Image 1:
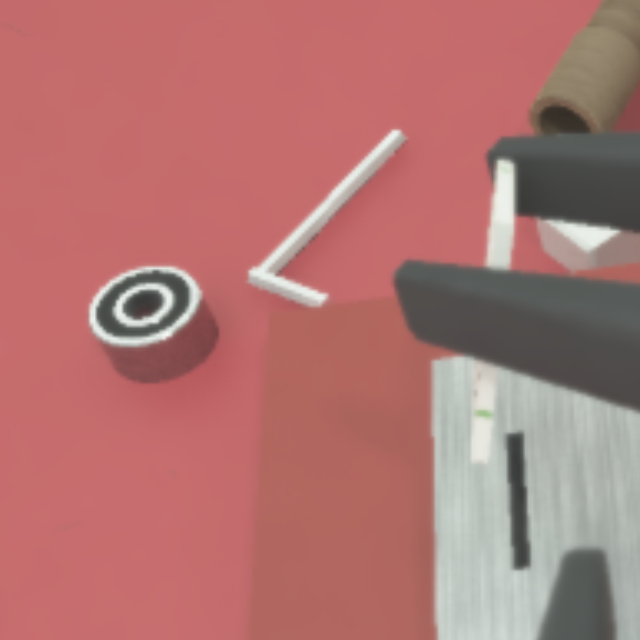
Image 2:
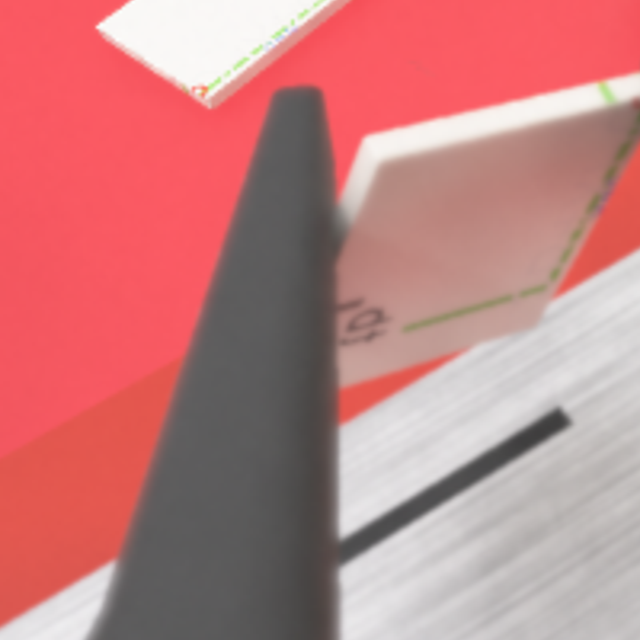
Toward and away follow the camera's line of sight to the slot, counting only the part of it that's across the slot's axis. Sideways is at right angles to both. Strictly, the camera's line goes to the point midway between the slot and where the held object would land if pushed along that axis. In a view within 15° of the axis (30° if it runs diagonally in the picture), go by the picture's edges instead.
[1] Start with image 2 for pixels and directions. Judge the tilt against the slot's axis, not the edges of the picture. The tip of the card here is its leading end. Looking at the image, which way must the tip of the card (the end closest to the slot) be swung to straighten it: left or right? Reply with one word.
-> right
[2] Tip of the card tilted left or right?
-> Left
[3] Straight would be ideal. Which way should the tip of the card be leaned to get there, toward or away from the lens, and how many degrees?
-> Toward the lens, 14°
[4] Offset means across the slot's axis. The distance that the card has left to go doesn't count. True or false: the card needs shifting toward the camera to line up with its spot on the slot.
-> True
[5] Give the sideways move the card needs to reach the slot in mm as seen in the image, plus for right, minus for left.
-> -1 mm
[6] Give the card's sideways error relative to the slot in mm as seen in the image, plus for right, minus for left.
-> +1 mm
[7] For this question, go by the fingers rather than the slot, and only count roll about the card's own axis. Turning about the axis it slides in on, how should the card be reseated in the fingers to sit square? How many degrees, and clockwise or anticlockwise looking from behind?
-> 24 degrees clockwise
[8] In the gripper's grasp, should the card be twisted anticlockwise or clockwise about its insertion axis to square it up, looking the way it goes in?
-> Clockwise
